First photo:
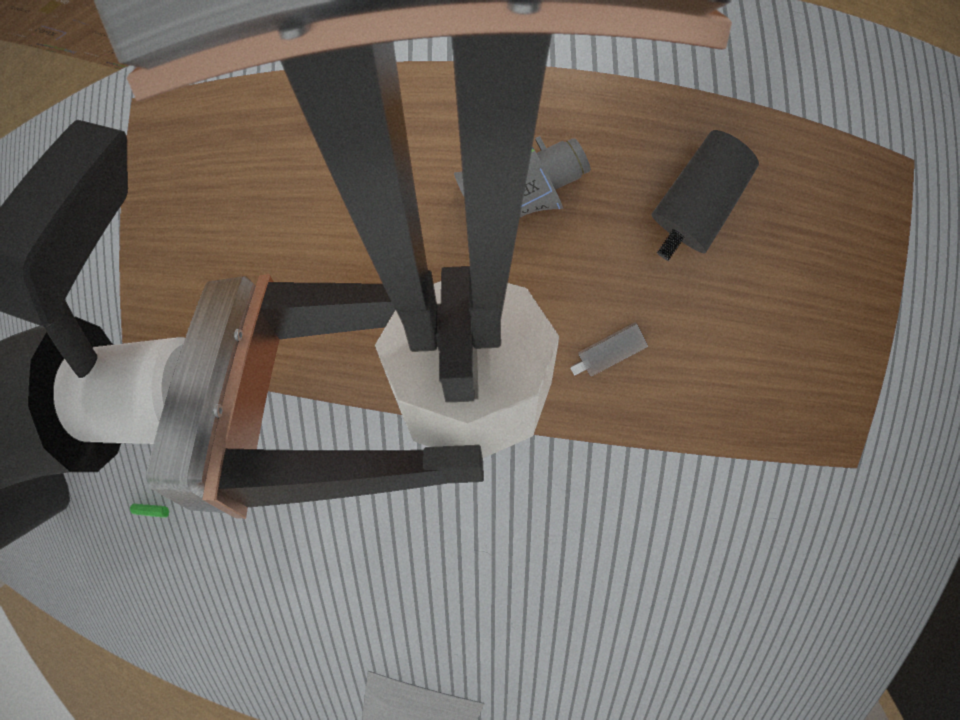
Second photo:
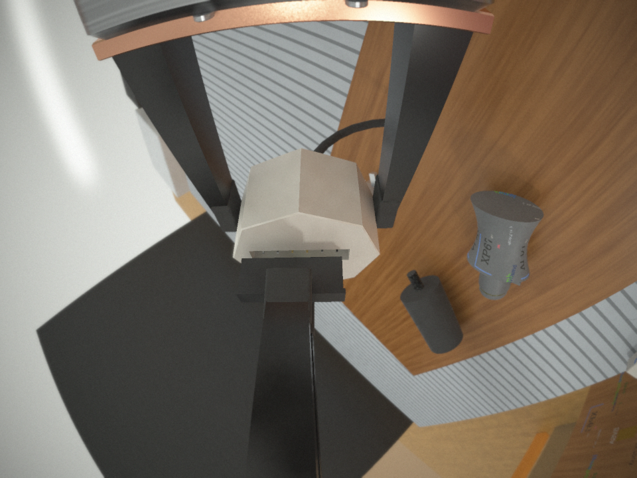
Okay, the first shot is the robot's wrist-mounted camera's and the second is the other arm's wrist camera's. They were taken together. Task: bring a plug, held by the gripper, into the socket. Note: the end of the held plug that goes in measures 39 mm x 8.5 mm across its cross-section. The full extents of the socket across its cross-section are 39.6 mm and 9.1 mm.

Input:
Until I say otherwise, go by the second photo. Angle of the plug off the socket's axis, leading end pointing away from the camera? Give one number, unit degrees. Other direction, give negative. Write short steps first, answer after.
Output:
If it were straight, the plug would be seen about 63° from end-on
It's seen about 63° from end-on
Its tail end leans 63 - 63 = 0°
Answer: 0
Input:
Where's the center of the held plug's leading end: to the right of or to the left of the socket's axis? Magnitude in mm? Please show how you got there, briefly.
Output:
Leading end at (292, 262), socket at (299, 255)
Gap along the axis ≈ 3.2 mm
Pushed straight in, it lands at (292, 254)
Its miss has a component of 7.3 px to the left
Scale that way ≈ 2.5 px/mm
Offset = 7.3 / 2.5 = 2.9 mm
Answer: Left, 2.9 mm
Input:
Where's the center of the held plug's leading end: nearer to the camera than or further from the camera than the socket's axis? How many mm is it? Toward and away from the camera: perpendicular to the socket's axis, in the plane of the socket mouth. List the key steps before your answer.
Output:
The second photo: leading end at (292, 262), socket at (299, 255)
The first photo: leading end at (459, 347), socket at (462, 345)
Let g be the gap along the axis, d the offset away from the second photo's camera, and s the offset to the right in the second photo
s ≈ -2.9 mm
In the second photo it looks 2.6 mm out along the axis: 0.88 g + 0.47 d + 0.01 s = 2.6
In the first photo it looks -1.1 mm across the axis (right is positive): 0.98 d + 0.2 s = -1.1
Solving: g = 3.3 mm, d = -0.5 mm
Answer: Nearer, 0.5 mm
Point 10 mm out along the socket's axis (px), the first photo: (460, 326)
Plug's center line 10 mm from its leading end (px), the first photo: (457, 328)
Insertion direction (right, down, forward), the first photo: [0.04, 0.54, 0.84]
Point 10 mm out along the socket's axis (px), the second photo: (299, 278)
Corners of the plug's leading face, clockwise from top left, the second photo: (241, 257), (341, 256), (341, 265), (246, 267)
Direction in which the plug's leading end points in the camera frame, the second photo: [0.00, -0.86, 0.52]
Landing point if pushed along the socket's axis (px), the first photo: (460, 353)
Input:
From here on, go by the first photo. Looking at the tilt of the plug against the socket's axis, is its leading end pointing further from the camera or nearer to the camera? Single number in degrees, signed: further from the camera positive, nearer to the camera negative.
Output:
0
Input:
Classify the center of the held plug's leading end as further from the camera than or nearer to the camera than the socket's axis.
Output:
Nearer
